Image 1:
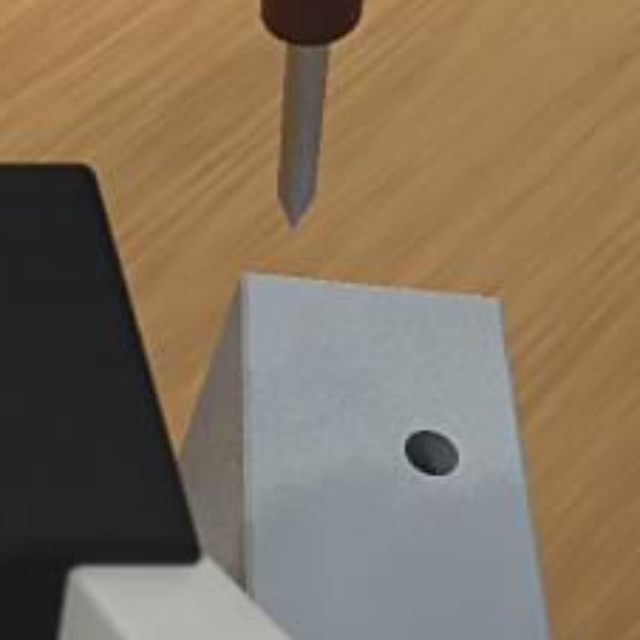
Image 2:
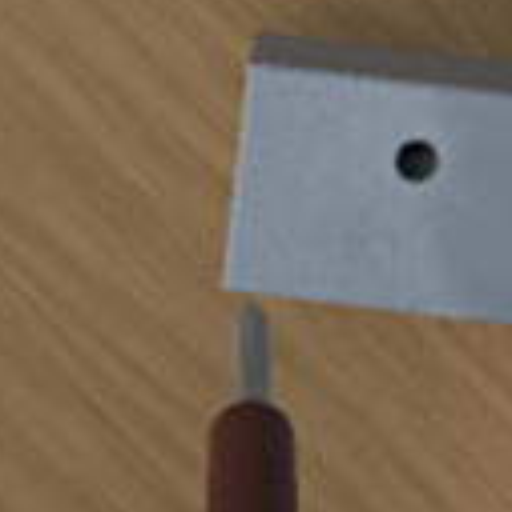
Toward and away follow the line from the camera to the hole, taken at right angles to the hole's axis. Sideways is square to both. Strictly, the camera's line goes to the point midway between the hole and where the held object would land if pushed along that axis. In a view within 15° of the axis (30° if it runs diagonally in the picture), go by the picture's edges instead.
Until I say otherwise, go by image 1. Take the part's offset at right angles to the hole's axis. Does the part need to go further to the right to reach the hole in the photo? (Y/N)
Y

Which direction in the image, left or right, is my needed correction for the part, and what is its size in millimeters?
Right, 24.7 mm

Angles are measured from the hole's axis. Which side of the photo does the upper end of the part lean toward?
The left.

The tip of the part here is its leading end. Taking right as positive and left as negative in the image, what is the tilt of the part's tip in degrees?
8°

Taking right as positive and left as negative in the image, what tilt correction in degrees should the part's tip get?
-8°

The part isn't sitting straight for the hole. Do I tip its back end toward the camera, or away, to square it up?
Away

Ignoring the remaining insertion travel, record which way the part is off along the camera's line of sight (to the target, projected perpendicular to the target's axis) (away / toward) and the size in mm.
Away, 10.9 mm
